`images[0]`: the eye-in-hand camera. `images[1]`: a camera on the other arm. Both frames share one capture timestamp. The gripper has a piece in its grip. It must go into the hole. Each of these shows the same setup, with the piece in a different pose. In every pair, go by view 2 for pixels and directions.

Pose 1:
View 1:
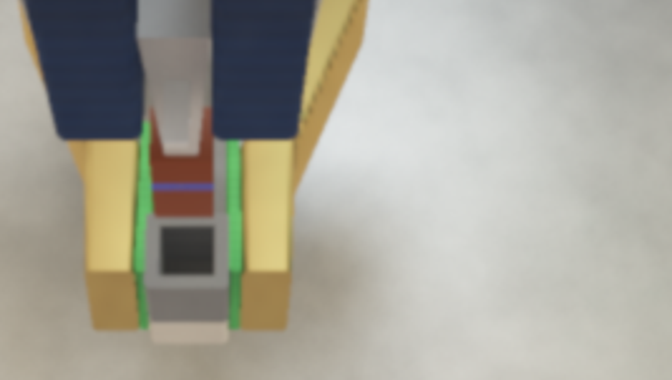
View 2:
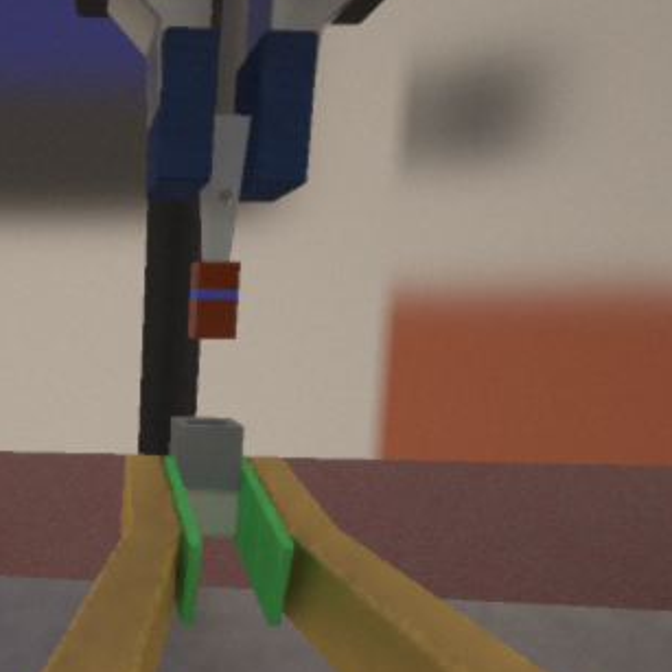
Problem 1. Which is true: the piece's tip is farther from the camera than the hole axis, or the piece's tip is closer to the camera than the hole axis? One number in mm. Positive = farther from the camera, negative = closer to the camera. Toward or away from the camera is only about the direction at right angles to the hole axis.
0.0
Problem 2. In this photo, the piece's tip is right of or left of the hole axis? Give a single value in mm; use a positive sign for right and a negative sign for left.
0.0
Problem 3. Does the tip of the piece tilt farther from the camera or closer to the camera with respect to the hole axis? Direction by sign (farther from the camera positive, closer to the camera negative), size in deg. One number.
0

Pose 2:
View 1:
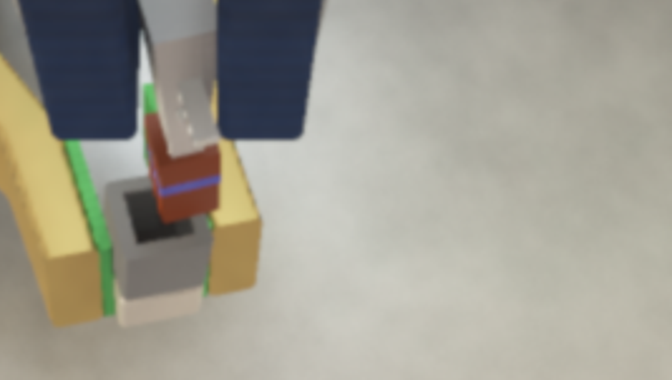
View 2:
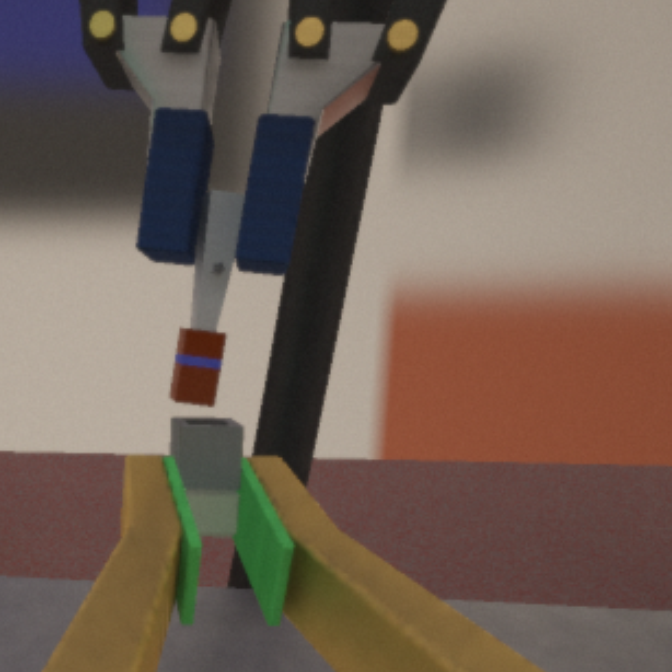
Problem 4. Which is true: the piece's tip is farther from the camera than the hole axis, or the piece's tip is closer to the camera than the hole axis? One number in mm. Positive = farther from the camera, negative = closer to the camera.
-0.8
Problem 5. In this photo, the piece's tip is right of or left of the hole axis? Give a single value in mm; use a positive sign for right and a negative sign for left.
-3.5
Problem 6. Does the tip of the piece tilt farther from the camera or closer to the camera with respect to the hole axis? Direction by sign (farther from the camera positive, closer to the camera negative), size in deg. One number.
-1

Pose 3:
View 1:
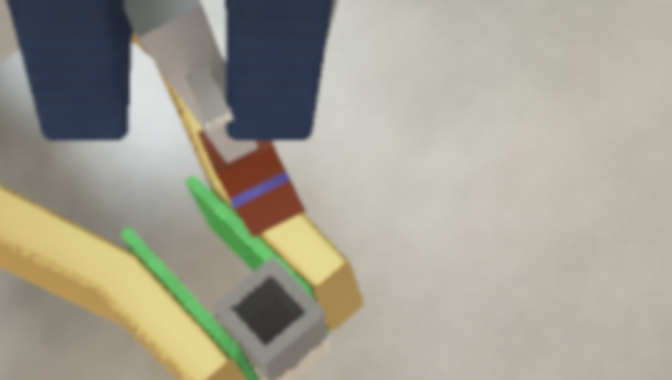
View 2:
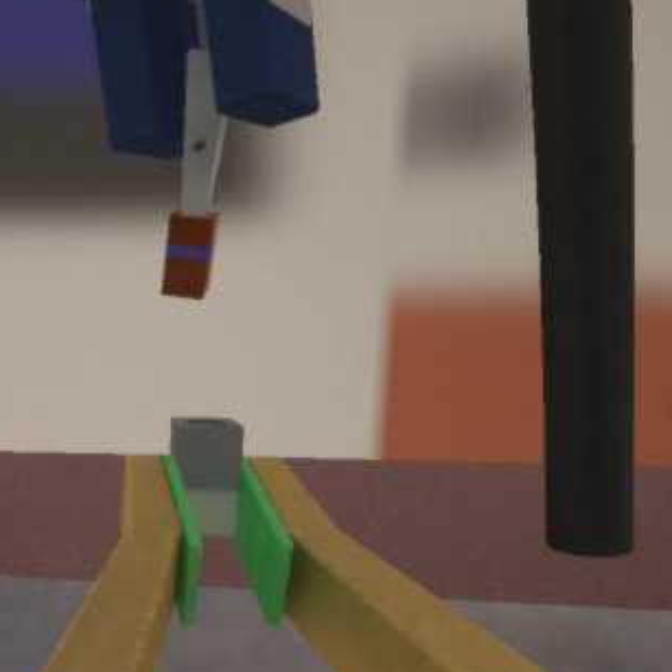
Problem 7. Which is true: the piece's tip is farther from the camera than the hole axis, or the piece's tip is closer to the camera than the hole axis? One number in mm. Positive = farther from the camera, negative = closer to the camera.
-4.7
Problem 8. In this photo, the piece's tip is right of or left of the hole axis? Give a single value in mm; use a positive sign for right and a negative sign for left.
-5.8
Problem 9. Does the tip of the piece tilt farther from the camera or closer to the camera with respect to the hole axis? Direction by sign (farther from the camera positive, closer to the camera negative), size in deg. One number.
16

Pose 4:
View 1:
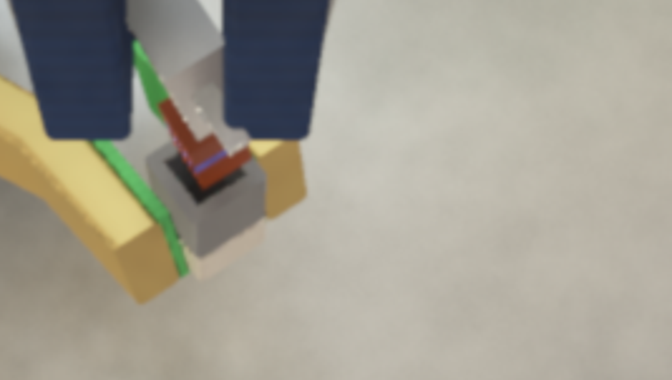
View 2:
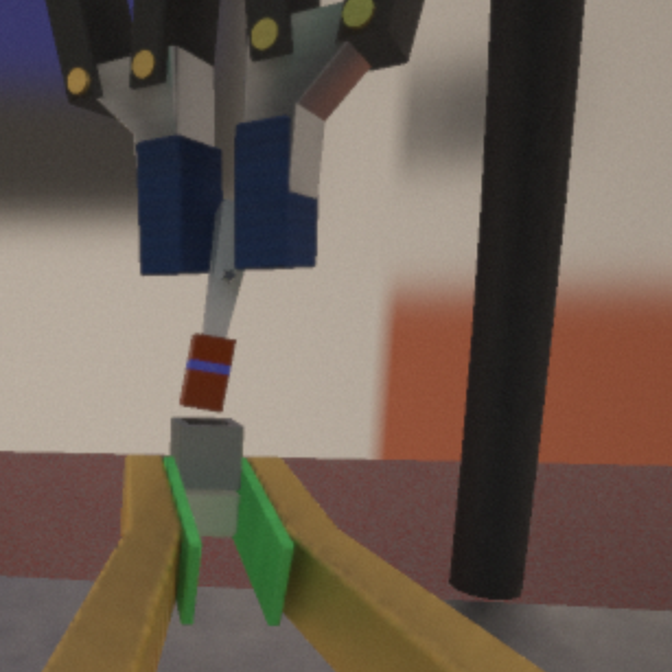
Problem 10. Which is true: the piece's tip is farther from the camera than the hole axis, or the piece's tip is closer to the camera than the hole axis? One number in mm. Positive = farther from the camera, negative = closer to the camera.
-0.5
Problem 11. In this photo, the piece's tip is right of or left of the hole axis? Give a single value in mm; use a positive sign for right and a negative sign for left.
-1.6
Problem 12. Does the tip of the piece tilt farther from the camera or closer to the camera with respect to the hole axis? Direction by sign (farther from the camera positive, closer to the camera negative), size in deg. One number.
-6

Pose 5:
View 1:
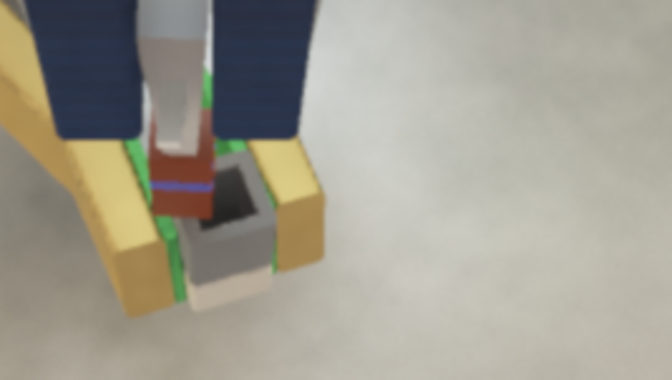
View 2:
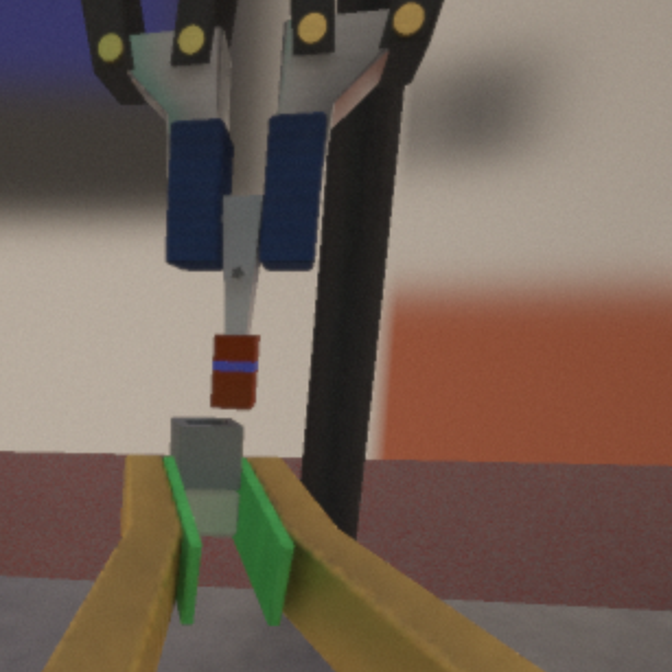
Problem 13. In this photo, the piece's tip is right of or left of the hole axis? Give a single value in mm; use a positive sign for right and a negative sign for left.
5.4
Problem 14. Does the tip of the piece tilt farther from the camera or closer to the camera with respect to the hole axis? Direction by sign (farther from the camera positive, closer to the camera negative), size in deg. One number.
0

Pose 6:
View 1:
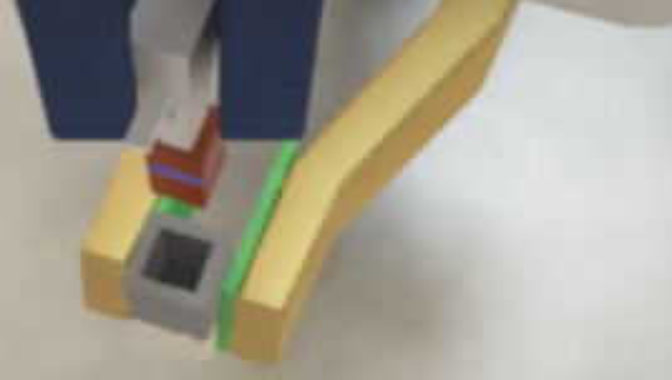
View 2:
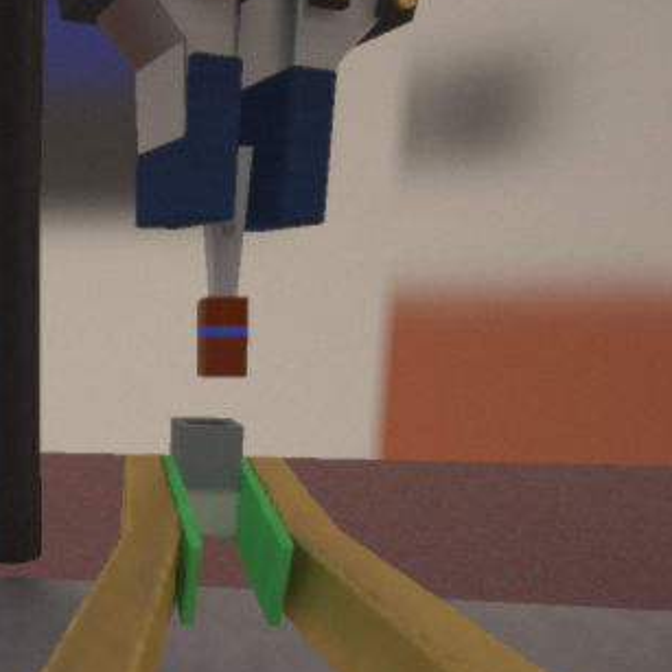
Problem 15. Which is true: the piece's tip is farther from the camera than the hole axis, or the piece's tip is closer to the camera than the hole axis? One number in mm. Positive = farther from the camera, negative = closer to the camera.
-8.0
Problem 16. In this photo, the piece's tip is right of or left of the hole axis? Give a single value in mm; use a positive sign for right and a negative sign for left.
2.5
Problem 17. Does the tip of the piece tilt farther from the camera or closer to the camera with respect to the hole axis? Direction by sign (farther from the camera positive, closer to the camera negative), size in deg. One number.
-2
